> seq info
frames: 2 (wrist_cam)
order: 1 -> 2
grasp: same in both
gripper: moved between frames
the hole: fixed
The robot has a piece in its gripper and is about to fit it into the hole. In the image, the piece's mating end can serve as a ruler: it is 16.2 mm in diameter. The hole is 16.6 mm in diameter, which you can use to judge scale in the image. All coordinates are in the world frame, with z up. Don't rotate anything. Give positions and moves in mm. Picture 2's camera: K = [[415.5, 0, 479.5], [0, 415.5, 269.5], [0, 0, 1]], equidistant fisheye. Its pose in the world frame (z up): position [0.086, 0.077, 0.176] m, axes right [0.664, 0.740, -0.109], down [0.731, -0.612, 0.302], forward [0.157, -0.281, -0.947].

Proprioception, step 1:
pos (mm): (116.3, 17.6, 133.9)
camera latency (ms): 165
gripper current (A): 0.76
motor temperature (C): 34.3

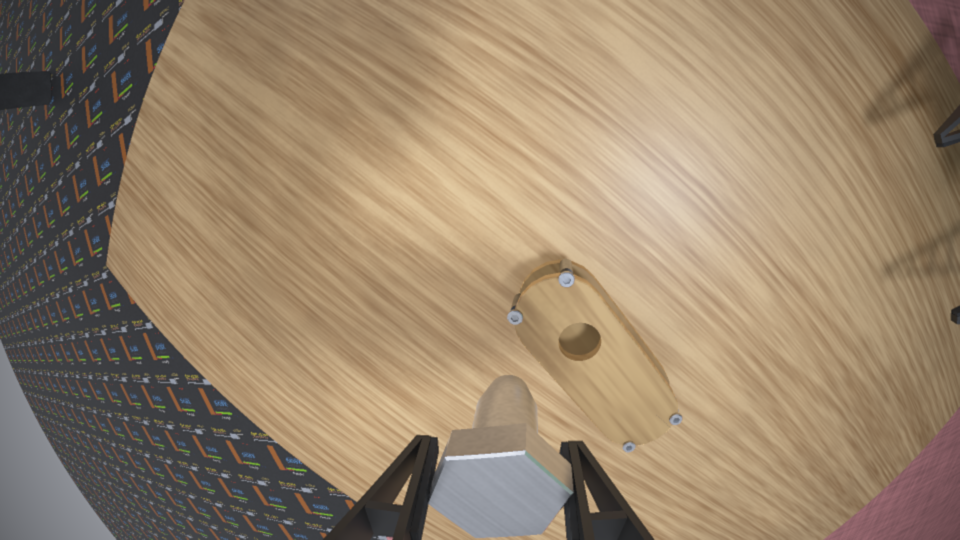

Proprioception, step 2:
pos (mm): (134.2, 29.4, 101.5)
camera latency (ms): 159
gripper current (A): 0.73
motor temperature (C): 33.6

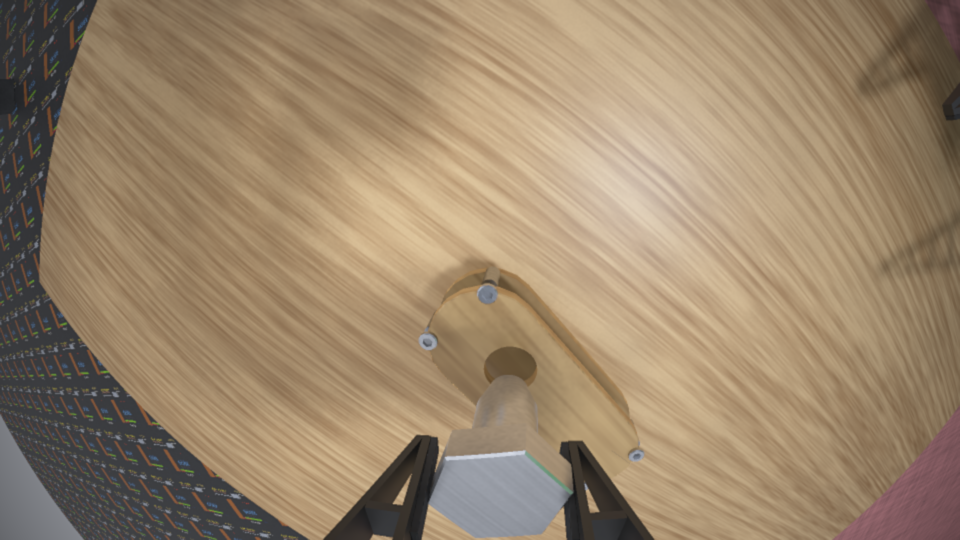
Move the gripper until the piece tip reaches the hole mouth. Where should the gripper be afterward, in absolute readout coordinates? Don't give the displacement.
(134.2, 29.4, 89.9)
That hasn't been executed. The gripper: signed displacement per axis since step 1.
(17.9, 11.8, -32.4)
